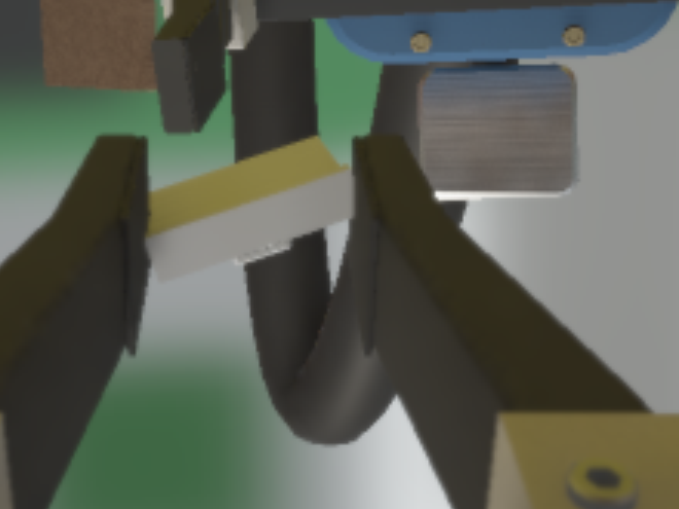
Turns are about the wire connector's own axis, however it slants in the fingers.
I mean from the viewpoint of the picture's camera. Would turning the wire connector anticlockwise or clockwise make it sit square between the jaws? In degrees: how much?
clockwise, 17.0°
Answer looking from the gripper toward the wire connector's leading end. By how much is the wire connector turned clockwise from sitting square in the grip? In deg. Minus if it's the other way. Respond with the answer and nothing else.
-17.0
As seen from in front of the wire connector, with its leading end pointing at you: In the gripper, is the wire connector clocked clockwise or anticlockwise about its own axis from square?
clockwise
